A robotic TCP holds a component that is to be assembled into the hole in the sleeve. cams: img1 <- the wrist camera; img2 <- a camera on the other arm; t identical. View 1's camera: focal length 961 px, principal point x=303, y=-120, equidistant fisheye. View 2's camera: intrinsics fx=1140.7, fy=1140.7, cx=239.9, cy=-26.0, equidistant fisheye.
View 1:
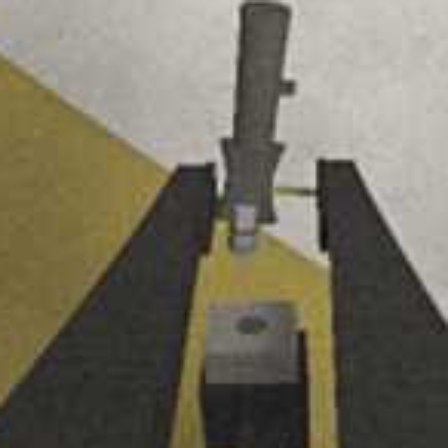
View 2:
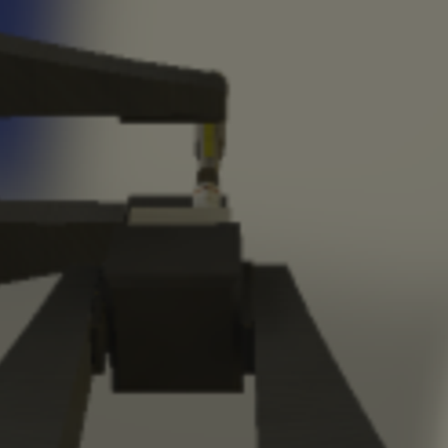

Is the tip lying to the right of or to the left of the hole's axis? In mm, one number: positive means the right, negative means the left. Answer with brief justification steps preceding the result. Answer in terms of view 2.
Tip at x=206, y=215, hole at x=182, y=252
Gap along the axis ≈ 13.5 mm
Pushed straight in, it lands at x=204, y=256
Its miss has a component of 21.7 px to the right
Scale that way ≈ 6.95 px/mm
Offset = 21.7 / 6.95 = 3.1 mm
So: 3.1
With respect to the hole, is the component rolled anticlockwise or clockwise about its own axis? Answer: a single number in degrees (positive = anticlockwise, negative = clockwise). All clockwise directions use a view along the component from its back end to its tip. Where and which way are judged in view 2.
1
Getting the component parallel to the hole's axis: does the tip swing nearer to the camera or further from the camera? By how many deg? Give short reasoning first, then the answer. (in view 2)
Tip at x=206, y=215
20 mm back along its center line: x=209, y=149
If it were straight, that would be at x=209, y=164
The difference has a component of 16.0 px nearer to the camera
At about 5.37 px/mm, that's 16.0 / 5.37 = 3.0 mm
Its back end leans asin(3.0 / 20) = 9° that way, so its tip points further from the camera
So: 9 deg nearer
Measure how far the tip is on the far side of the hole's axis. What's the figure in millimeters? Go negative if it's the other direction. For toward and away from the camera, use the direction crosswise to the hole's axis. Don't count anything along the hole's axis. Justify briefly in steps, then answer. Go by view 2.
View 2: tip at x=206, y=215, hole at x=182, y=252
View 1: tip at x=242, y=249, hole at x=250, y=324
Let g be the gap along the axis, d the offset away from view 2's camera, and s the offset to the right in view 2
s ≈ 3.1 mm
In view 2 it looks 6.1 mm out along the axis: 0.47 g - 0.88 d + 0.02 s = 6.1
In view 1 it looks 12.5 mm out along the axis: 0.79 g + 0.62 s = 12.5
Solving: g = 13.4 mm, d = 0.3 mm
So: 0.3
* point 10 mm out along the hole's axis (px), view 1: x=246, y=276
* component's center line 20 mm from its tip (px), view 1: x=252, y=141
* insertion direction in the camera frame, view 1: [0.04, 0.98, 0.20]
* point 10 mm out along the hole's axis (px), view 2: x=185, y=222
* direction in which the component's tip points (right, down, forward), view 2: [0.00, 0.38, -0.92]
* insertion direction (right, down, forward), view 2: [0.00, 0.24, -0.97]
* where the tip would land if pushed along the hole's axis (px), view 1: x=248, y=313
